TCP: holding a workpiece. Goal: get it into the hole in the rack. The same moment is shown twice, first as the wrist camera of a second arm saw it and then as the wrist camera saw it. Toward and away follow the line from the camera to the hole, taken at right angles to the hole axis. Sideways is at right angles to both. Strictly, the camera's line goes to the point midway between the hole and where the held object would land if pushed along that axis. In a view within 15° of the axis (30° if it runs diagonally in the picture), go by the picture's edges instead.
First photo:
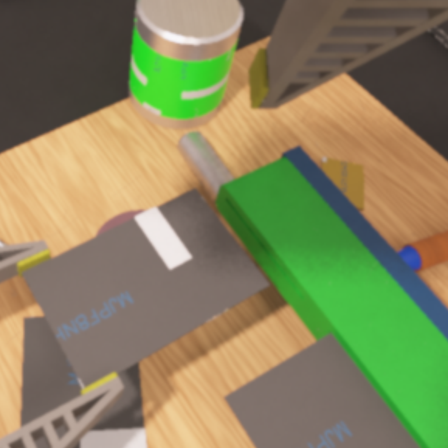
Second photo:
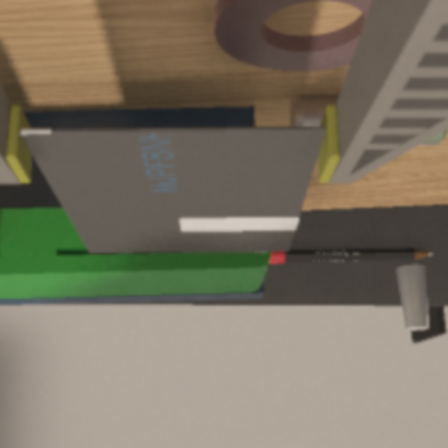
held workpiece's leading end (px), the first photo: [230, 234]
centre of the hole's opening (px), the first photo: [262, 246]
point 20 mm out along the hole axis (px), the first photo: [224, 265]
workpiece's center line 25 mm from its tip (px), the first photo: [183, 259]
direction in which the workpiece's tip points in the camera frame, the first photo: [0.86, -0.36, 0.37]
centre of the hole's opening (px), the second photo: [153, 249]
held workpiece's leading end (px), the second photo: [189, 250]
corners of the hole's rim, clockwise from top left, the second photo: [57, 248], [249, 243], [249, 250], [57, 255]
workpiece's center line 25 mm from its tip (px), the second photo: [185, 225]
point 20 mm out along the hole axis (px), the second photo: [150, 231]
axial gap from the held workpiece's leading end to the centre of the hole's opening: 10 mm
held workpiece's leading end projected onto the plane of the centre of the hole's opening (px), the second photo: [189, 259]
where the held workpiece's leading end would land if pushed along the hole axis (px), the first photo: [250, 224]
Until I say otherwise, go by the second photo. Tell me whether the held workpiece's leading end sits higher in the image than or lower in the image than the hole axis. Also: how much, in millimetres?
3 mm lower
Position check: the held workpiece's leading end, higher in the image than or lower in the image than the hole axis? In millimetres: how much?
3 mm lower
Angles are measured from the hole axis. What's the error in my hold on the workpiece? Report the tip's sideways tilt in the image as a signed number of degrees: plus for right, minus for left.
2°
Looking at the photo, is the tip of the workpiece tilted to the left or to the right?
To the right.
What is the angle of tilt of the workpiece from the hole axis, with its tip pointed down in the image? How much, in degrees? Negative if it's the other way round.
1
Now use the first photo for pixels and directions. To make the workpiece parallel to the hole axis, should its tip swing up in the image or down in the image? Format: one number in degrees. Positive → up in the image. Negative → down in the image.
-2
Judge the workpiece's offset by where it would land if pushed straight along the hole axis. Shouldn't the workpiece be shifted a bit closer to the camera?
Yes
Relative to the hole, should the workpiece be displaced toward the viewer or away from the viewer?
Toward the viewer
